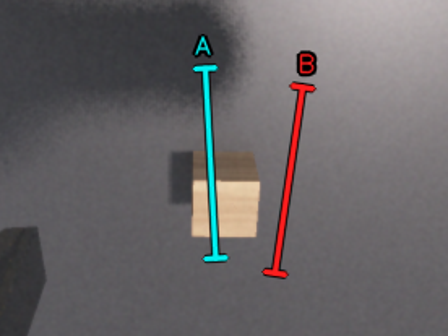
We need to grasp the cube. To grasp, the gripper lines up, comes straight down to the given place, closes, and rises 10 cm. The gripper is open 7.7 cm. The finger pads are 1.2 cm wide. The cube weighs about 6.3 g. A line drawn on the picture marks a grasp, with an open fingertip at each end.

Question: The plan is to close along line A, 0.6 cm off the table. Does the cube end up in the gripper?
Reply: Yes.
